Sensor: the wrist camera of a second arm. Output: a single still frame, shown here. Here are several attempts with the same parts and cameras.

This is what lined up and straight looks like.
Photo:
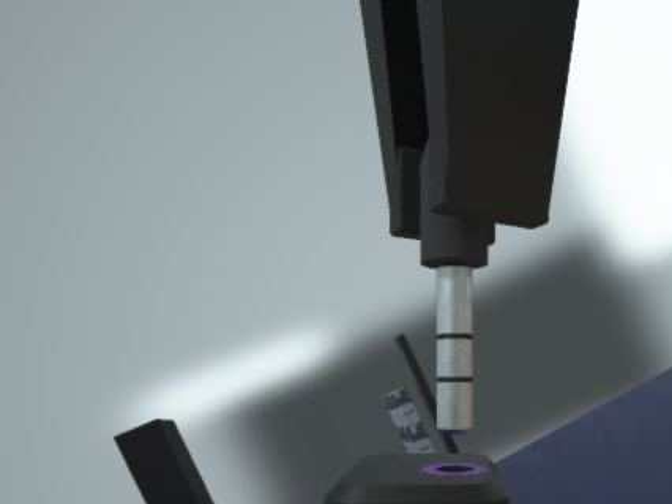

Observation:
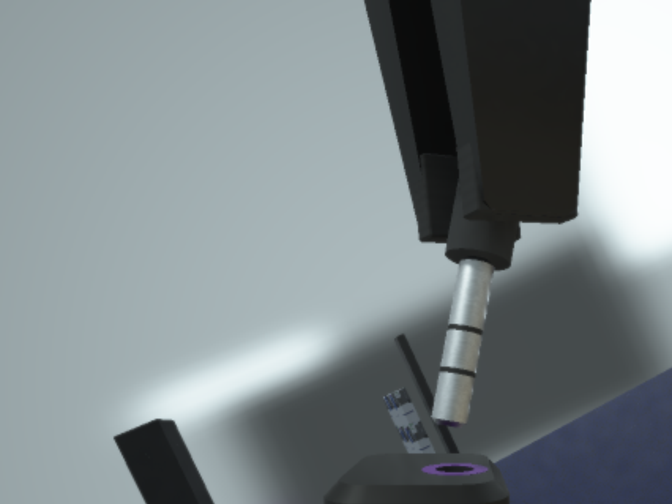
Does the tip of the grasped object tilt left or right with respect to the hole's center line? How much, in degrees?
Left, 10°
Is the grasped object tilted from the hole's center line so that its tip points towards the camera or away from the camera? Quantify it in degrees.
Towards, 4°

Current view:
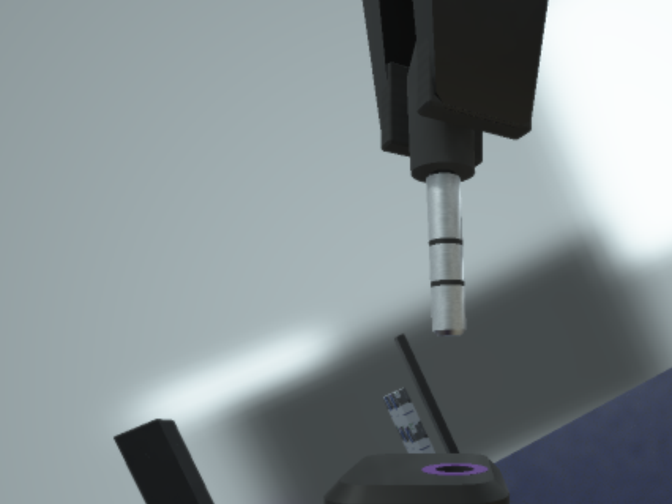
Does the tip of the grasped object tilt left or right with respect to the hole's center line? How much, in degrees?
Right, 2°
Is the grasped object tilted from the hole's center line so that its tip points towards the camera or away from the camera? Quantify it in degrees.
Away, 1°

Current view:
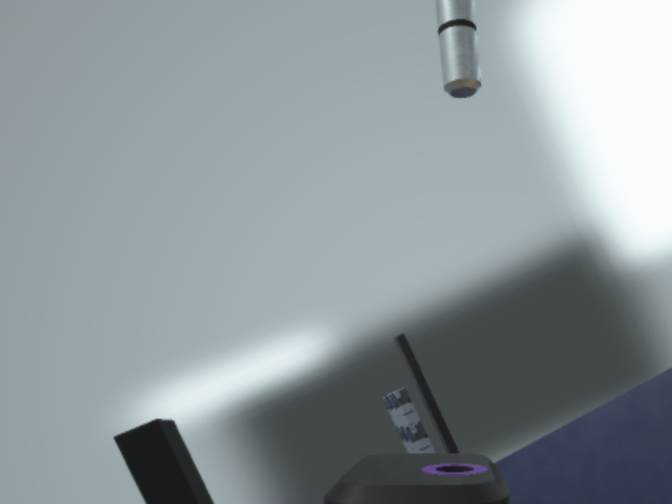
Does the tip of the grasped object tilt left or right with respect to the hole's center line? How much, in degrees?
Right, 6°
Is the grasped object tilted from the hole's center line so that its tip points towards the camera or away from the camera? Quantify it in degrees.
Away, 5°

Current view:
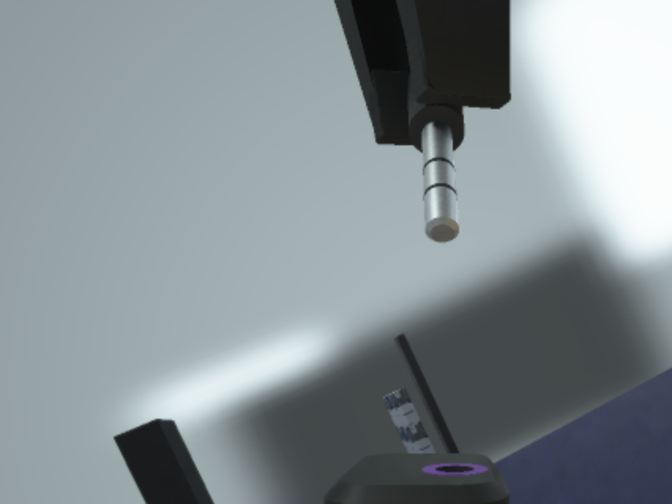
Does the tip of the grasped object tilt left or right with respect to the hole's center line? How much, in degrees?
Right, 3°
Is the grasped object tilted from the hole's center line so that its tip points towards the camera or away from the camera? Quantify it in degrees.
Towards, 32°
